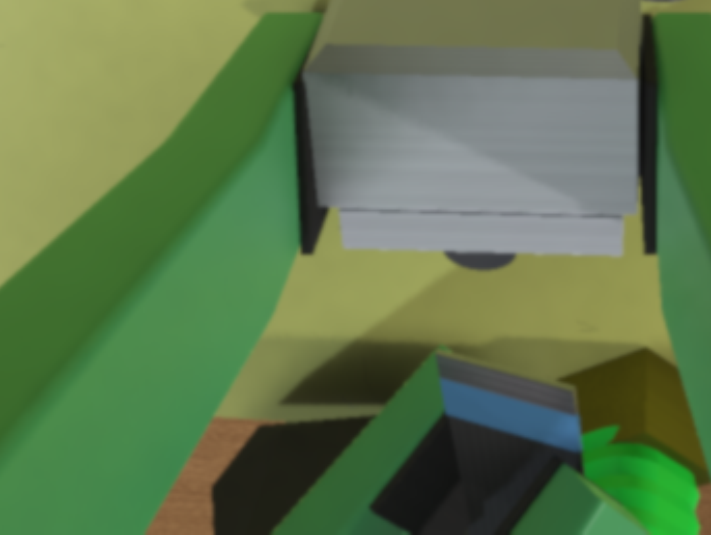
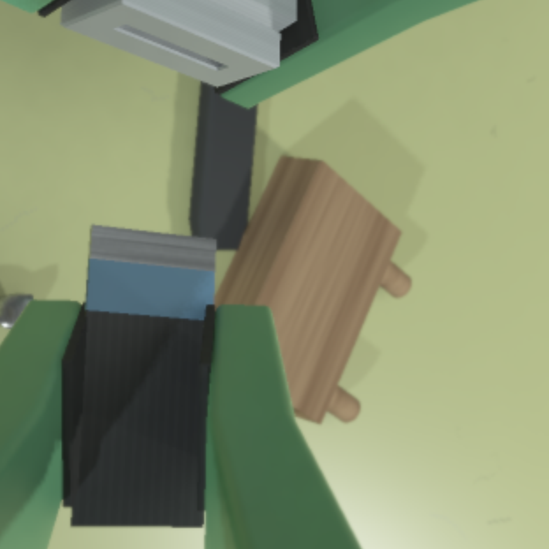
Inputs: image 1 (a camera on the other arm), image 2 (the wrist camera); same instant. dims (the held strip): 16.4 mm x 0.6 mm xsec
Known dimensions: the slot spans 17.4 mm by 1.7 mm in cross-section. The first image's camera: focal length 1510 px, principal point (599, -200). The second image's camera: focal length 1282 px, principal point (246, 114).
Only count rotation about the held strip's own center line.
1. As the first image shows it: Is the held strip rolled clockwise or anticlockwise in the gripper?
Anticlockwise

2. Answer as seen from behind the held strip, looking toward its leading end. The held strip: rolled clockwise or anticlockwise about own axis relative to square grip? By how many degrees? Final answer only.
Clockwise, 28°

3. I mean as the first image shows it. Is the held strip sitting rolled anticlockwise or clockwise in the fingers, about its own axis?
Anticlockwise

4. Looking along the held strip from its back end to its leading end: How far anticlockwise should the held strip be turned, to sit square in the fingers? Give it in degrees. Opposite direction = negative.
28
